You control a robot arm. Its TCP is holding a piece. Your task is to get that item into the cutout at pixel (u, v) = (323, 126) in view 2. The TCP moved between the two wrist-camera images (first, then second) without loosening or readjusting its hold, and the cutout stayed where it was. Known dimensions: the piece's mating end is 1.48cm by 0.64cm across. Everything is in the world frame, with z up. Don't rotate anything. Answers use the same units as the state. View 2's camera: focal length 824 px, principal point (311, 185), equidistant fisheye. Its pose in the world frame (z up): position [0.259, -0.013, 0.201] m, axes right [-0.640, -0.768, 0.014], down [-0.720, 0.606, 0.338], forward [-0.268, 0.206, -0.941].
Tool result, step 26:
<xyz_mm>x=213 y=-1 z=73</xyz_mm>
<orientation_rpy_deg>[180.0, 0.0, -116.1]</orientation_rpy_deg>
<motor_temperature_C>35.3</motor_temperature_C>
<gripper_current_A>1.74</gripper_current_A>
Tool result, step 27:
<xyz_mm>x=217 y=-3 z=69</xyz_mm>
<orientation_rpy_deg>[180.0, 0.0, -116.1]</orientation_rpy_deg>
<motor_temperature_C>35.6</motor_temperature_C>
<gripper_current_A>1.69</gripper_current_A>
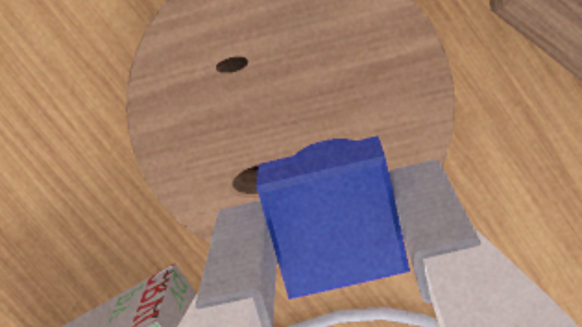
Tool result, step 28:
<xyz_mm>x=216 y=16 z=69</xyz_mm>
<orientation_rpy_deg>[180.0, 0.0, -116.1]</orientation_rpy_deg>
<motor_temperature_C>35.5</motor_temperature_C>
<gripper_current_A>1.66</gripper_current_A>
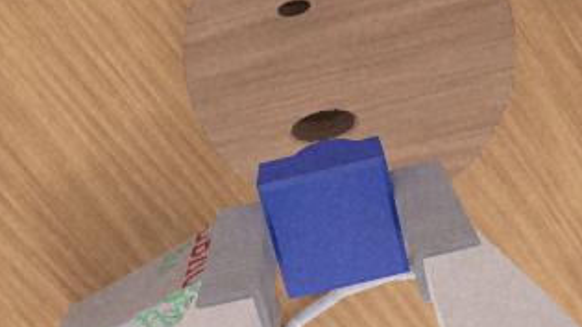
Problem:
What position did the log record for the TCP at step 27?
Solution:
x=217 y=-3 z=69
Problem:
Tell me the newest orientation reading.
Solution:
[180.0, 0.0, -116.1]
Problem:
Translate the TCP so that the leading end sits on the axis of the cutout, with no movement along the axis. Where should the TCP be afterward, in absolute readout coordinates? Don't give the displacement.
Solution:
x=216 y=16 z=69
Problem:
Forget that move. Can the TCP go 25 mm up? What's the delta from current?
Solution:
x=0 y=0 z=25
